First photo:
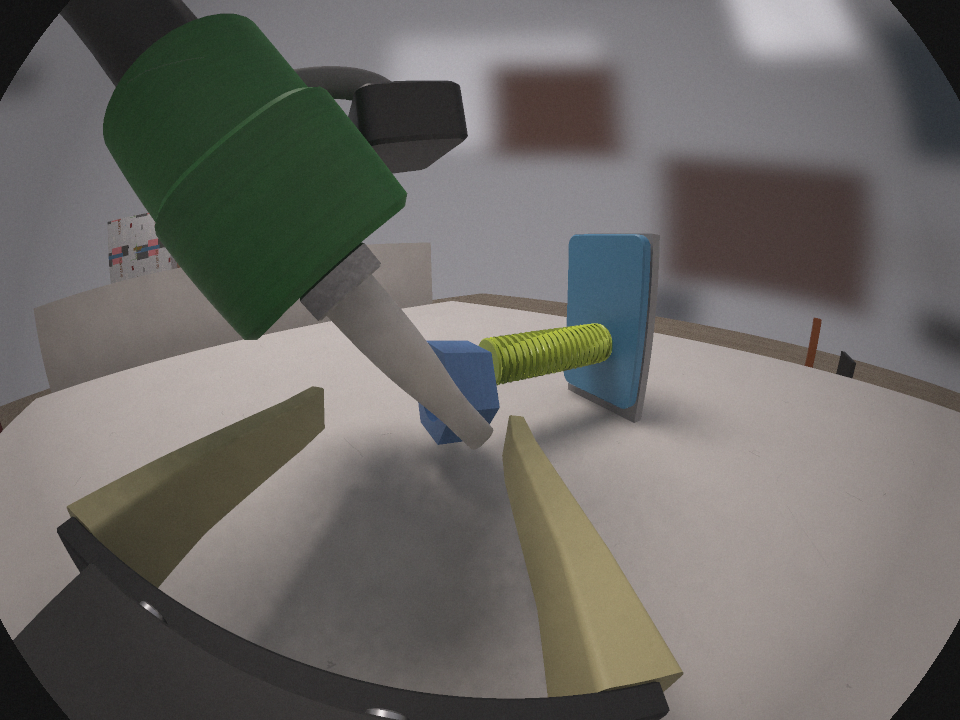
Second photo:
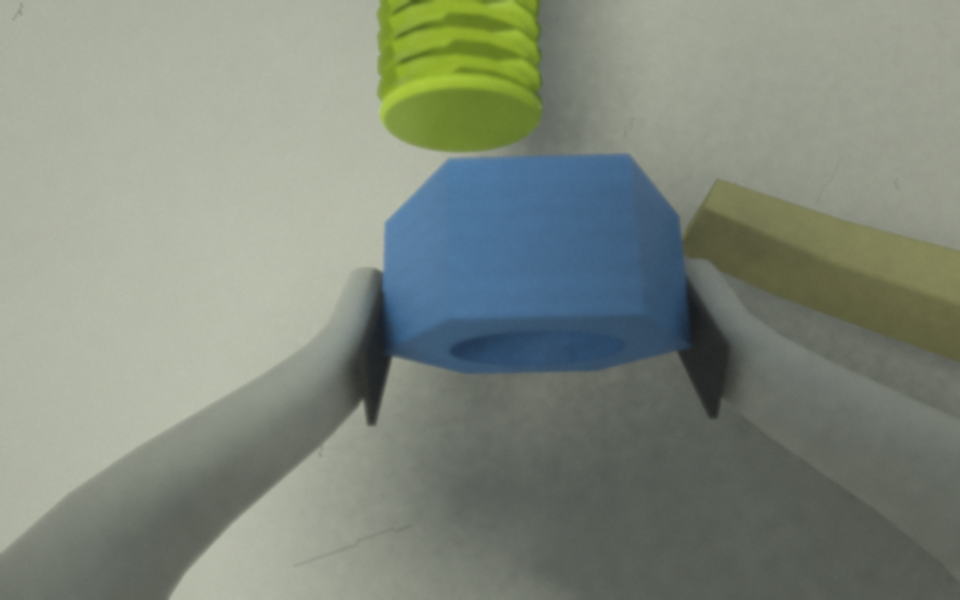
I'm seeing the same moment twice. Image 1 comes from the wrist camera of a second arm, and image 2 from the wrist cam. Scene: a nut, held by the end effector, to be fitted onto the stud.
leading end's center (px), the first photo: [474, 388]
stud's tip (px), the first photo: [487, 362]
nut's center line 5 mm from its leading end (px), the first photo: [464, 389]
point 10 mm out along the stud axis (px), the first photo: [468, 365]
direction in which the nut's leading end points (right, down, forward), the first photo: [0.88, -0.03, 0.47]
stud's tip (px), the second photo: [461, 123]
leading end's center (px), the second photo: [531, 217]
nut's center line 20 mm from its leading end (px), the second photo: [536, 347]
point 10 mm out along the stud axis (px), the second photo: [462, 191]
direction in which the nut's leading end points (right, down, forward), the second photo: [-0.02, -0.96, 0.27]
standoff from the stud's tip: 11.9 mm
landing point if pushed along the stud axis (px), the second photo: [528, 142]
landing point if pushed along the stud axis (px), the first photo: [498, 383]

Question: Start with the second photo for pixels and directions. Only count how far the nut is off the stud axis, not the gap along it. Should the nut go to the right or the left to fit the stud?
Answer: It should go to the left.

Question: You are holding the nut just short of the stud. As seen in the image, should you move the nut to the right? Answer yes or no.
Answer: No

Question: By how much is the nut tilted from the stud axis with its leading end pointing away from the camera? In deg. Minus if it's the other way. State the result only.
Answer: 7

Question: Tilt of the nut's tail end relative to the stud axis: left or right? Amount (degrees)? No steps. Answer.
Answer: 0°

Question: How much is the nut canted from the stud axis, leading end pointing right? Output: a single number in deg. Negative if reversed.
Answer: 0

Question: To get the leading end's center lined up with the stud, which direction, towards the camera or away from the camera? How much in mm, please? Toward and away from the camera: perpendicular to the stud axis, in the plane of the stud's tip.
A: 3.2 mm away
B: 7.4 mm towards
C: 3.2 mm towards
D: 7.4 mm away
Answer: B

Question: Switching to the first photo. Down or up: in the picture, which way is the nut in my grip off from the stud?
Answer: down
